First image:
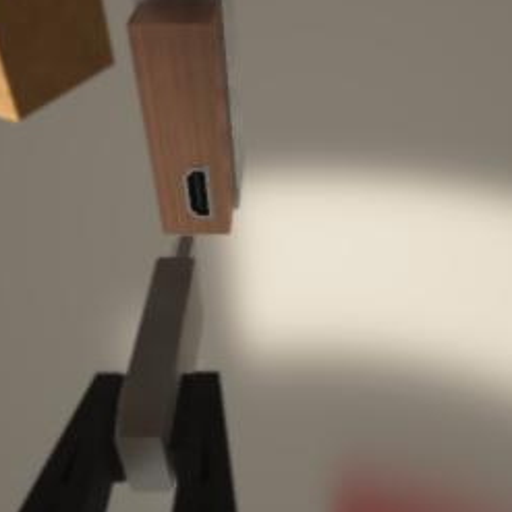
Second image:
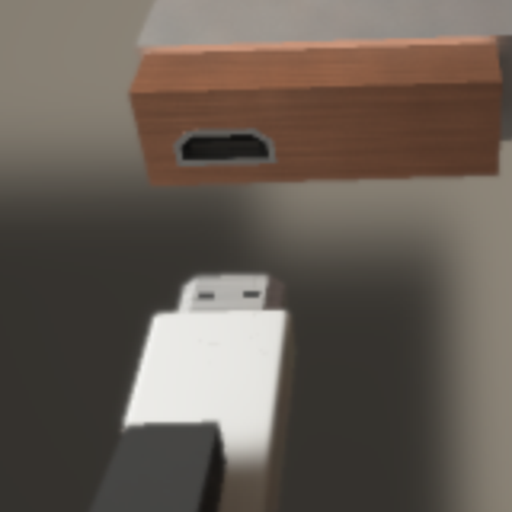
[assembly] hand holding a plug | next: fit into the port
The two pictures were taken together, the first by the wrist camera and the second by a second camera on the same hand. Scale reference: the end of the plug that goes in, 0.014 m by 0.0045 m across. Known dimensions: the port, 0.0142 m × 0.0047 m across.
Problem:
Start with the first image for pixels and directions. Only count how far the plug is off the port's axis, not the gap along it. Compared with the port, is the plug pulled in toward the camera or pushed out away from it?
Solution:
Pulled in
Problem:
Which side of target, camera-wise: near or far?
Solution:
Near.
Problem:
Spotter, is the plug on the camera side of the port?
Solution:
Yes
